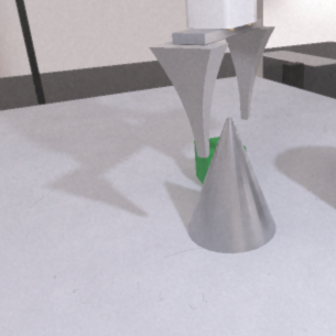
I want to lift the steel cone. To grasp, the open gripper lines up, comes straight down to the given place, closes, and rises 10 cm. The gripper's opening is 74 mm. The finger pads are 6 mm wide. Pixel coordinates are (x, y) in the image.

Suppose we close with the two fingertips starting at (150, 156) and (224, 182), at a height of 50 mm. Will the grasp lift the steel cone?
No.
